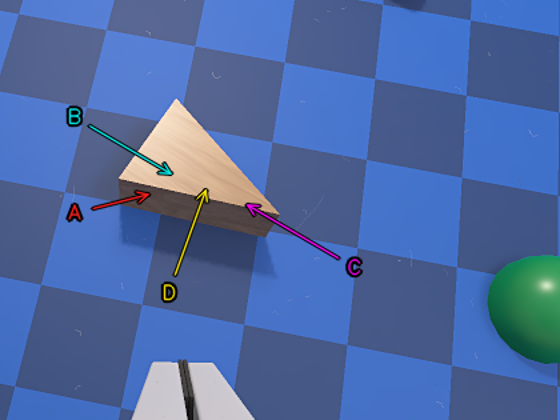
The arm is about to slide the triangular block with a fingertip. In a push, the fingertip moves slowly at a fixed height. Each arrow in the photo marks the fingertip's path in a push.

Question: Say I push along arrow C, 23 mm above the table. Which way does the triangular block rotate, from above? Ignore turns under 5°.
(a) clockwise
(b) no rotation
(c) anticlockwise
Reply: b
